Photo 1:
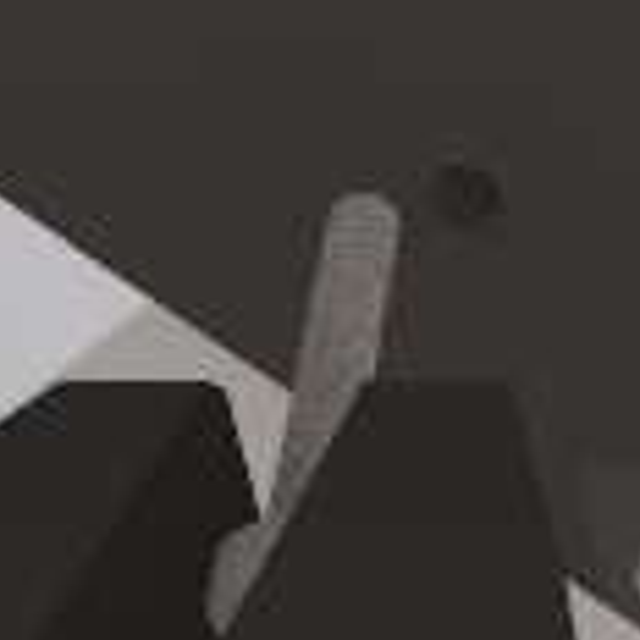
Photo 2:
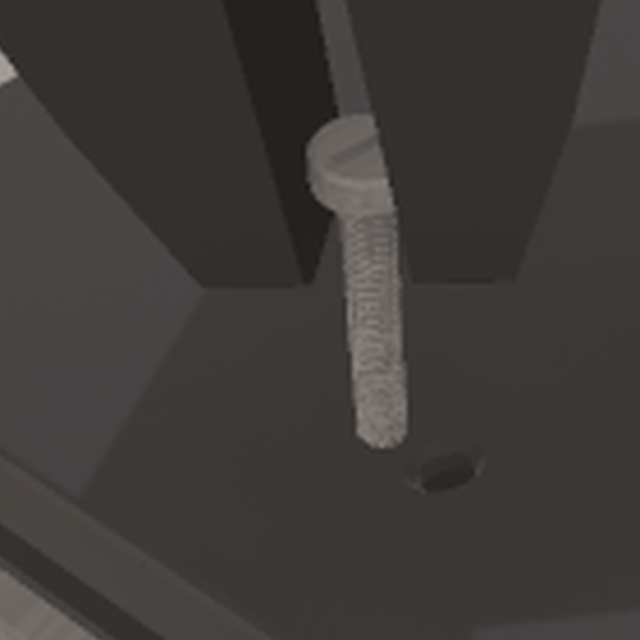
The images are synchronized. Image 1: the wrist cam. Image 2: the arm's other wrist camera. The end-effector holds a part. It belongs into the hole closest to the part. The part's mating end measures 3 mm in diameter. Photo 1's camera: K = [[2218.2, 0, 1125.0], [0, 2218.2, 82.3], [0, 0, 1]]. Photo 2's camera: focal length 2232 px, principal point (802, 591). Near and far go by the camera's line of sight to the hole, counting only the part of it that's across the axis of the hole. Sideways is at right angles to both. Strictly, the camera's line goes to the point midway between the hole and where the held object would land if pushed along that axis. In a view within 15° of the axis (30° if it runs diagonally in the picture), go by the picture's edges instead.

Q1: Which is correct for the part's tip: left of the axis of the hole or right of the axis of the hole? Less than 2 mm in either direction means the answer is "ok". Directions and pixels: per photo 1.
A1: left
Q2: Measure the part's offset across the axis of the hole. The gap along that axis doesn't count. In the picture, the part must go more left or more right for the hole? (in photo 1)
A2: More right
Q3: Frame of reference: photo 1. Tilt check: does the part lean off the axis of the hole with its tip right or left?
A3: left
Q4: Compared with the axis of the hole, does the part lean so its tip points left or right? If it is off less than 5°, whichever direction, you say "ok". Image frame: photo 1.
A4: left
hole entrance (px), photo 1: (459, 204)
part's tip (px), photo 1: (365, 218)
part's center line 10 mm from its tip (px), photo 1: (333, 383)
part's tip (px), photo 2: (382, 430)
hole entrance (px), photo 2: (444, 464)
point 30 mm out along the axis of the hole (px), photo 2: (303, 7)
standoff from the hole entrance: 2.5 mm
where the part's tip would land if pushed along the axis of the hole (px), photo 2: (393, 462)
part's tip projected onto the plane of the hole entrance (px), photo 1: (386, 188)
